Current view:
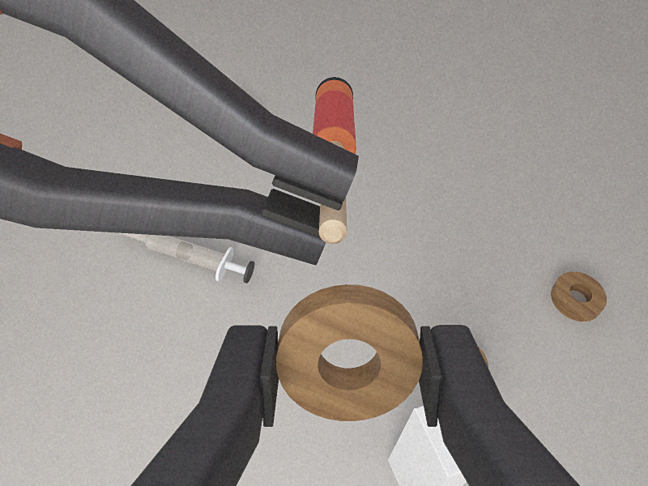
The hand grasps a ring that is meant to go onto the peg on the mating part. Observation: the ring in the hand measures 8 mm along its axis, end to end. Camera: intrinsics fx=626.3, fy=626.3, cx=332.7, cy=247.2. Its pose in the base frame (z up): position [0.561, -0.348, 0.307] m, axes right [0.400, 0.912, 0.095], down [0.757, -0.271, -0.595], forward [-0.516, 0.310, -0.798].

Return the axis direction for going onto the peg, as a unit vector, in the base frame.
[-0.83, 0.41, -0.37]
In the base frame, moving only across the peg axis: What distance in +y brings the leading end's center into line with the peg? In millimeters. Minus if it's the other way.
-2.1
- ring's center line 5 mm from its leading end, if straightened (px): (348, 359)
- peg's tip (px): (332, 234)
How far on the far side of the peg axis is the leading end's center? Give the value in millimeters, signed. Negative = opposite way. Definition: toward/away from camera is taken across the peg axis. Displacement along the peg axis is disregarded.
15.8
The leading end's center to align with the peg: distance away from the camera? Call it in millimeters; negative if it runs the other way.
-15.8
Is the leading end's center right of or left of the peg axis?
right
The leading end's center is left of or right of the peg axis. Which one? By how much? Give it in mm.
right, 3.4 mm
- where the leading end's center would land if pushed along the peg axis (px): (347, 289)
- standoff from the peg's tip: 21.1 mm
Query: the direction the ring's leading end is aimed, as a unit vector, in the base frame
[-0.80, 0.40, -0.44]
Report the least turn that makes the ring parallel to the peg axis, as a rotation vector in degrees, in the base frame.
[2, 4, 0]
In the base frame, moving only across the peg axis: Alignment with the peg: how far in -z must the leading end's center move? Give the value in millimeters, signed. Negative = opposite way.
-14.2
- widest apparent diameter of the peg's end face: 18 px
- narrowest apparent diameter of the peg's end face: 16 px
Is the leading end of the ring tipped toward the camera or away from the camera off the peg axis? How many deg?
away, 4°
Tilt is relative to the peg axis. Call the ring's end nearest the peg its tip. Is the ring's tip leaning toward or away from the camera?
It's leaning away from the camera.
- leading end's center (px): (348, 343)
